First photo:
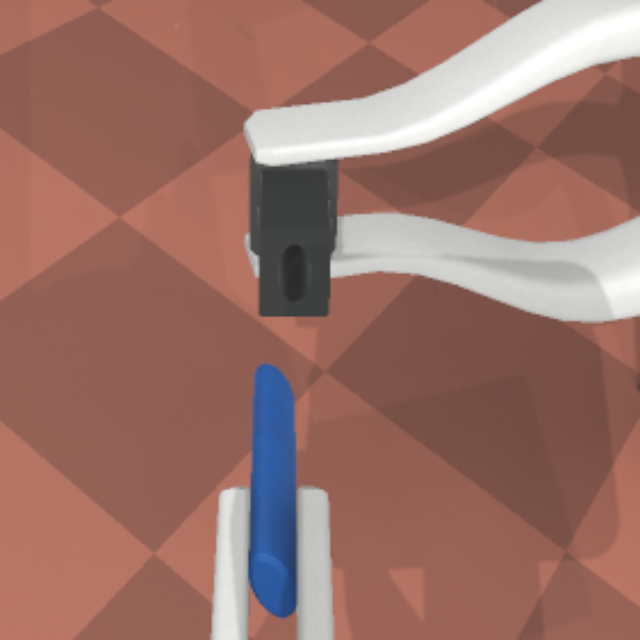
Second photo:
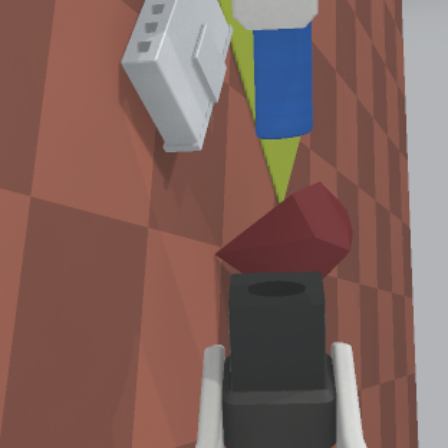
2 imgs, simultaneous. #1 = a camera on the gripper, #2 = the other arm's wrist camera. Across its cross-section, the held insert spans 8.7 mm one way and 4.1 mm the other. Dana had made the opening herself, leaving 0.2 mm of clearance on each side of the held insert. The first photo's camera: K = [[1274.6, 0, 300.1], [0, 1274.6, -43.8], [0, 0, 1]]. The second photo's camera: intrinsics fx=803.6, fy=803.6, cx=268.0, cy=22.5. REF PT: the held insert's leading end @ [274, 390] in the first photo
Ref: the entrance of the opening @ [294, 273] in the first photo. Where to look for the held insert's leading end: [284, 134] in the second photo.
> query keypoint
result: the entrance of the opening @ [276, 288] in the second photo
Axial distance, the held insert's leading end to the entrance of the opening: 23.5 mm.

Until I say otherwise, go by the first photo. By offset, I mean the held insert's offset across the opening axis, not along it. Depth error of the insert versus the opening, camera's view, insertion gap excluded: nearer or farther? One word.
nearer

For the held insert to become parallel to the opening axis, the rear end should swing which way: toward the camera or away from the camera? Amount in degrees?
0 deg

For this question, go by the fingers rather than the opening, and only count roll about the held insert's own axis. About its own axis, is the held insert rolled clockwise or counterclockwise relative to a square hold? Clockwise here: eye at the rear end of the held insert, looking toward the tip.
counterclockwise

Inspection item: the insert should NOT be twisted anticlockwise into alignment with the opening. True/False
True

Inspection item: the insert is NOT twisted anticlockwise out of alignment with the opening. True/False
False
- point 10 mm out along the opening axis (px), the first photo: [294, 324]
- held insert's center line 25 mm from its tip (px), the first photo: [273, 575]
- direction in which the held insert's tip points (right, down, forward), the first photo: [-0.01, -0.40, 0.92]
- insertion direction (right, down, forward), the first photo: [-0.01, -0.40, 0.92]
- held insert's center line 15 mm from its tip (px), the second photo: [282, 35]
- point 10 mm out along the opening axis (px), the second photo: [275, 227]
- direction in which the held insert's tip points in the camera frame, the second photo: [0.02, 0.98, 0.21]
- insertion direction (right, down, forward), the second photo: [0.02, 0.98, 0.21]
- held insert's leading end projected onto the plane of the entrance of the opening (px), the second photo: [287, 279]
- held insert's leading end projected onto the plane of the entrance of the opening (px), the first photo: [275, 262]
